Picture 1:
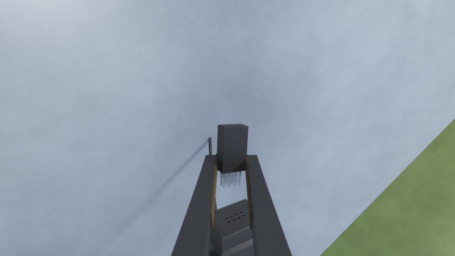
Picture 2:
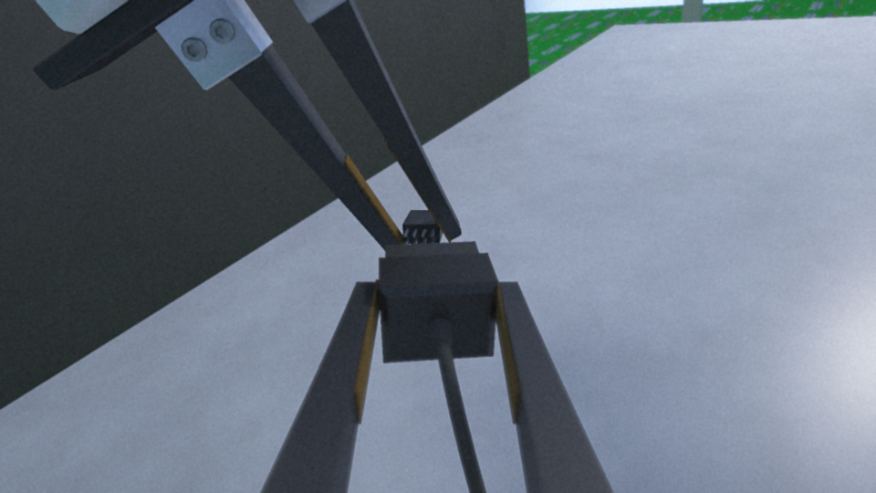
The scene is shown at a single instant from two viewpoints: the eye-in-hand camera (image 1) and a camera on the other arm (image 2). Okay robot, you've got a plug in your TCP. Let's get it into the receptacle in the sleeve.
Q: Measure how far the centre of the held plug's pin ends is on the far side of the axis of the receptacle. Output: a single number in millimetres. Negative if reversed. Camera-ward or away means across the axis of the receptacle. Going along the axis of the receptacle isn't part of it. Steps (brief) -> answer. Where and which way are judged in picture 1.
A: Picture 1: tip at [230, 185], receptacle at [234, 216]
Picture 2: tip at [418, 240], receptacle at [430, 272]
Let g be the gap along the axis, d the offset away from picture 1's camera, and s the offset to the right in picture 1
s ≈ -1.7 mm
In picture 1 it looks 12.9 mm out along the axis: 0.74 g + 0.67 d + 0.01 s = 12.9
In picture 2 it looks 9.6 mm out along the axis: 0.51 g - 0.8 d + 0.31 s = 9.6
Solving: g = 18.3 mm, d = -1.0 mm
Final answer: -1.0
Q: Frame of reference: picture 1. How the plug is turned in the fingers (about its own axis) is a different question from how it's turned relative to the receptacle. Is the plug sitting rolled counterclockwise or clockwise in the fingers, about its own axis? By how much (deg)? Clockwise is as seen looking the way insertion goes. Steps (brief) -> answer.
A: Across its tip, its midline runs from [221, 186] to [238, 183]
Square in the fingers, that would run from [220, 184] to [240, 185]
So it's rolled about 28° counterclockwise
Final answer: Counterclockwise, 28°
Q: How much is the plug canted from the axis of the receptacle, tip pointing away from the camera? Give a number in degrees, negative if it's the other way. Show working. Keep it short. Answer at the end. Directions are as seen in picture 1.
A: If it were straight, the plug would be seen about 54° from end-on
It's seen about 68° from end-on
Its back end leans 68 - 54 = 14° farther from the camera, so its tip points closer to the camera
Final answer: -14
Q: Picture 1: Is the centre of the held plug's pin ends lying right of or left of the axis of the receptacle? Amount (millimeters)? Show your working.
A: Tip at [230, 185], receptacle at [234, 216]
Gap along the axis ≈ 18.3 mm
Pushed straight in, it lands at [231, 218]
Its miss has a component of 3.7 px left
Scale that way ≈ 2.18 px/mm
Offset = 3.7 / 2.18 = 1.7 mm
Final answer: Left, 1.7 mm
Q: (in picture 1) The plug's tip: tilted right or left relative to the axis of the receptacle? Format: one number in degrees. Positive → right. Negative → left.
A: -4
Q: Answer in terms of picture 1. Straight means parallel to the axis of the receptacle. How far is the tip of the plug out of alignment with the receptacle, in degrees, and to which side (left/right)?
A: 4 degrees, left
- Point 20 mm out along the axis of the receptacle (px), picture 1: [234, 180]
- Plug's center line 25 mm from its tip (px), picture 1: [233, 127]
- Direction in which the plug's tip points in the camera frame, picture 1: [-0.04, 0.98, 0.18]
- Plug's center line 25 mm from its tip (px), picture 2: [427, 219]
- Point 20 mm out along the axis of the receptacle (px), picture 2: [424, 237]
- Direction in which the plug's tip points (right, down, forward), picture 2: [-0.08, 0.29, -0.95]
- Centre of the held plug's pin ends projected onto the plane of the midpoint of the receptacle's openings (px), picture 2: [423, 272]
